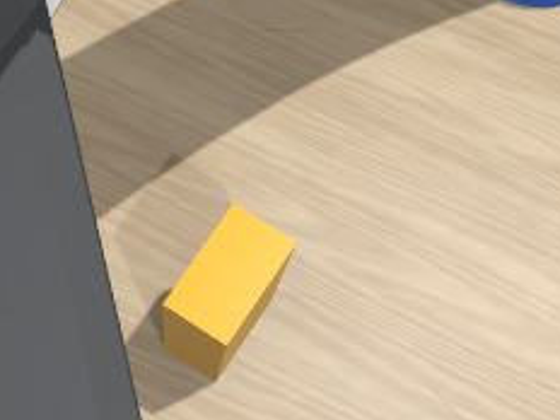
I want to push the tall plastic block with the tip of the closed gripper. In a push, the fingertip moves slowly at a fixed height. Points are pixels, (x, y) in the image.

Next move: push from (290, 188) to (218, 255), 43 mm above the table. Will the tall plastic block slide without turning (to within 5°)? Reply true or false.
false
